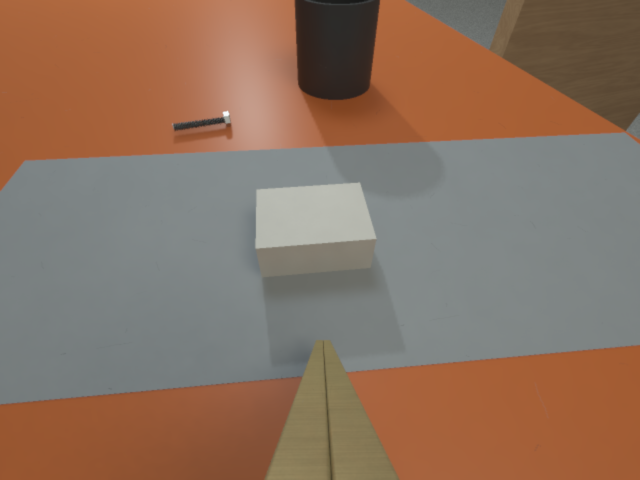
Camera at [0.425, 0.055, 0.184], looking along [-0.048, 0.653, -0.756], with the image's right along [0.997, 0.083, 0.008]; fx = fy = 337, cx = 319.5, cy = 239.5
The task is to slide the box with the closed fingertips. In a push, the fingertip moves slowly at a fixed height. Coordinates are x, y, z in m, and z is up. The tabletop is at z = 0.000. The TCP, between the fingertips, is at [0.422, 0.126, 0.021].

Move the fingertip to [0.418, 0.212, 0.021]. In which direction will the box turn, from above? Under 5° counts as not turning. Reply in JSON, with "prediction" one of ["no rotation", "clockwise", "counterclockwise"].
{"prediction": "counterclockwise"}

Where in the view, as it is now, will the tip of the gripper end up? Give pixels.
[326, 223]

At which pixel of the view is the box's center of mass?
[312, 228]

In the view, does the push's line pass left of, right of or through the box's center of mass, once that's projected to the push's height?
Right of it
